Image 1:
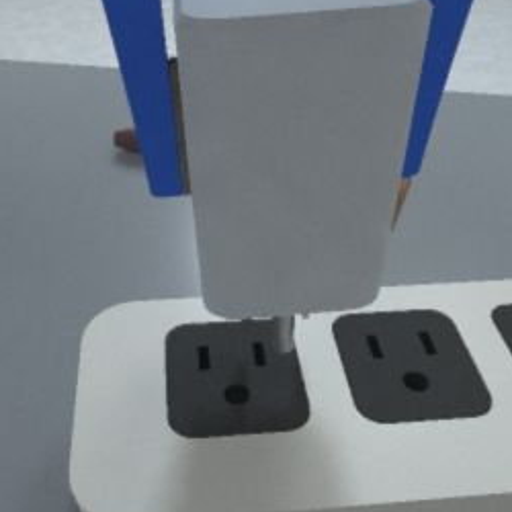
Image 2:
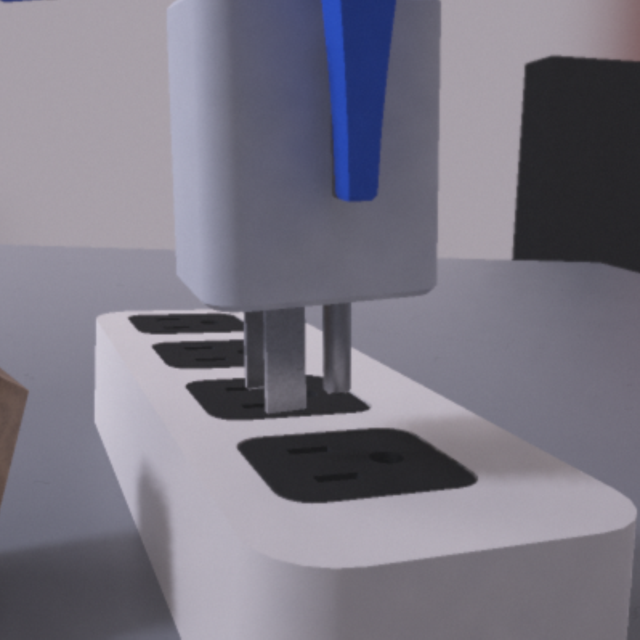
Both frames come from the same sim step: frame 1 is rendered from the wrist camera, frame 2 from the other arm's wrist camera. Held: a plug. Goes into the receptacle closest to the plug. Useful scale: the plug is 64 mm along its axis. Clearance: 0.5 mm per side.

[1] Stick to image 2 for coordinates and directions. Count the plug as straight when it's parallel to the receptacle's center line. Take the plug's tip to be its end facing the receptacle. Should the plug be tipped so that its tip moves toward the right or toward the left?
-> Its tip should move toward the left.
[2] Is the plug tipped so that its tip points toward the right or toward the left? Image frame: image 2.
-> Its tip points toward the right.
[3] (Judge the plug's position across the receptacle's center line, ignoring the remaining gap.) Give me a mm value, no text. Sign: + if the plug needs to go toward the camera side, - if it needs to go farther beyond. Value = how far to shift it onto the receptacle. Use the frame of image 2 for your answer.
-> 7.5
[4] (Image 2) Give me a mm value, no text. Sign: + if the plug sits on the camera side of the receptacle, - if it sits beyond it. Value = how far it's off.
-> -7.5
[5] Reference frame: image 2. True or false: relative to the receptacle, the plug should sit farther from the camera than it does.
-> False
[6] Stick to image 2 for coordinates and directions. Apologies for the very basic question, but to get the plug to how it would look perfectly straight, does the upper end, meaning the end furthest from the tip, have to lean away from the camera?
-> Yes
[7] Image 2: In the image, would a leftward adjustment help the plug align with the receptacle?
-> No
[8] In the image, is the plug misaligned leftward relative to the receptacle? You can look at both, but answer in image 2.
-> Yes
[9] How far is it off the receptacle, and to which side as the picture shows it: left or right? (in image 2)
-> 8.5 mm to the left
